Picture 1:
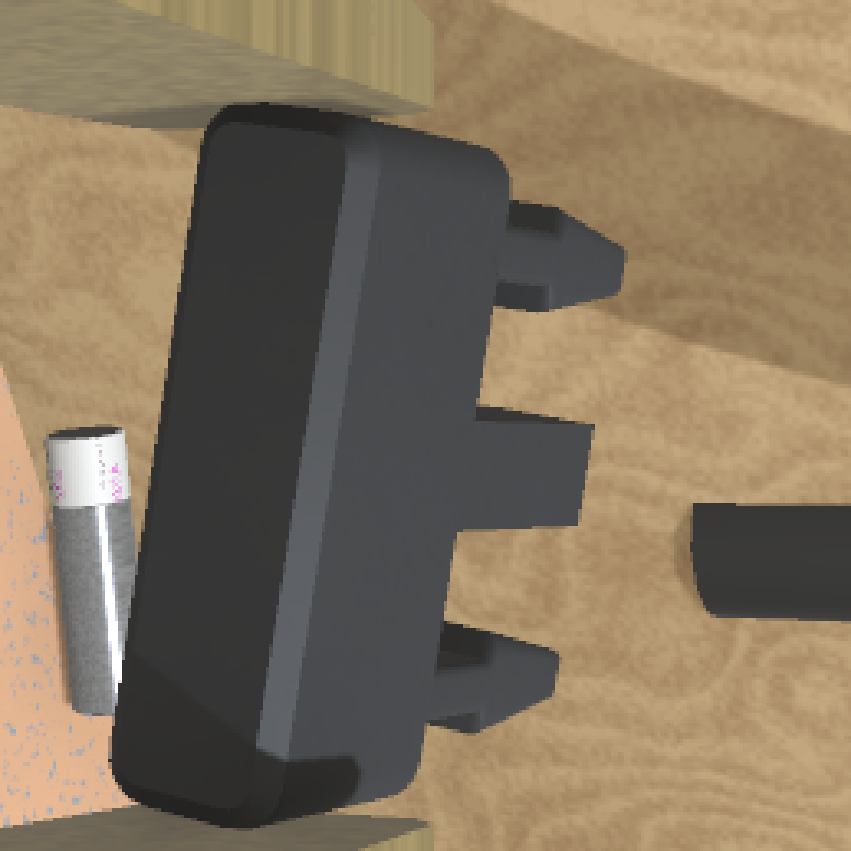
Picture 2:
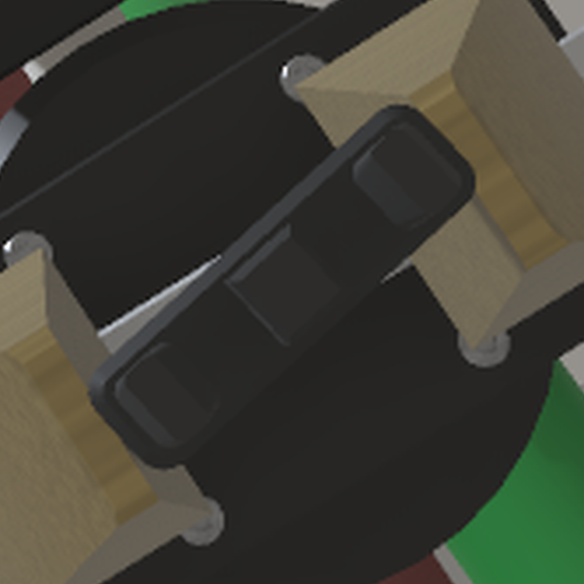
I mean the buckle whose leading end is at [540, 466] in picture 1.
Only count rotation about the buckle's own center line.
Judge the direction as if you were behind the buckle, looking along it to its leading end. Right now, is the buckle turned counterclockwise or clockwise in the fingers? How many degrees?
clockwise, 10°
